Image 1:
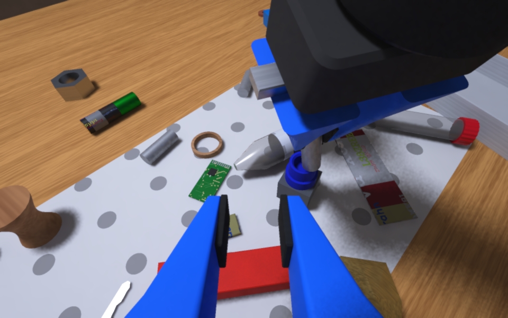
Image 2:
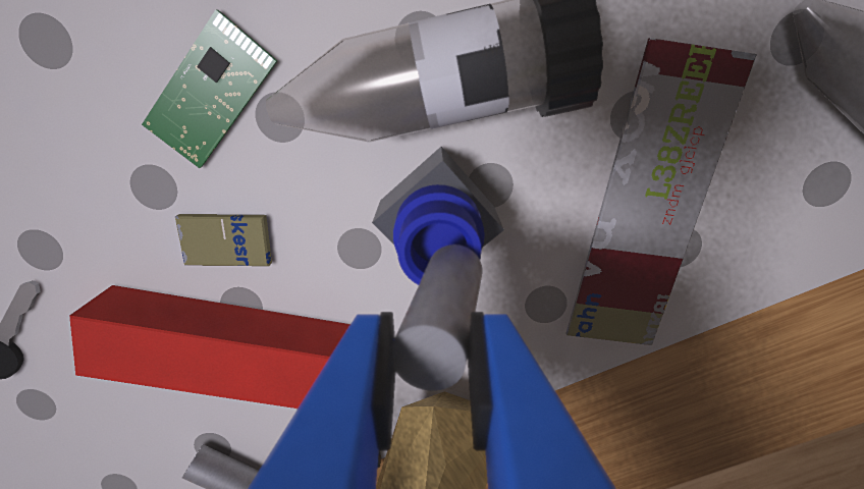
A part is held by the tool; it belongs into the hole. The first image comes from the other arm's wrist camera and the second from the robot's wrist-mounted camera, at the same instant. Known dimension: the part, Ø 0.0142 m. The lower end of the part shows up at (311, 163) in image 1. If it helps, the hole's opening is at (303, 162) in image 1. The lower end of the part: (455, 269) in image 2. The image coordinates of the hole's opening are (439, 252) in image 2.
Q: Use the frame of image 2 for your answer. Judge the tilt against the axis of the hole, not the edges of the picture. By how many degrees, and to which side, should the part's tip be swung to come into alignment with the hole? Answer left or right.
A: 10.0 degrees, left
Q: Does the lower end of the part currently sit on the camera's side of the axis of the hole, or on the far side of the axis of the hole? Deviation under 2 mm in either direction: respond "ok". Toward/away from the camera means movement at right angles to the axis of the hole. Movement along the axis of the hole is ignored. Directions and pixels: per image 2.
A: Far side
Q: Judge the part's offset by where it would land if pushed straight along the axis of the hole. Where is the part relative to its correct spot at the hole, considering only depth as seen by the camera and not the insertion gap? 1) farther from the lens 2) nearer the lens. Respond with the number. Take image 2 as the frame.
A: 1
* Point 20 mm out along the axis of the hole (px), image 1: (307, 145)
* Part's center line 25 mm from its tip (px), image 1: (311, 144)
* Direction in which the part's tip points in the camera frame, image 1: [0.19, 0.56, 0.81]
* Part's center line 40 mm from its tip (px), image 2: (427, 358)
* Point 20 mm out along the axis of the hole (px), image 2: (440, 287)
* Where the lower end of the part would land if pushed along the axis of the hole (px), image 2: (455, 267)
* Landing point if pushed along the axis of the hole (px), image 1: (311, 164)
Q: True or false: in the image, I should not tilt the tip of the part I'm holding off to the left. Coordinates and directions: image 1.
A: False
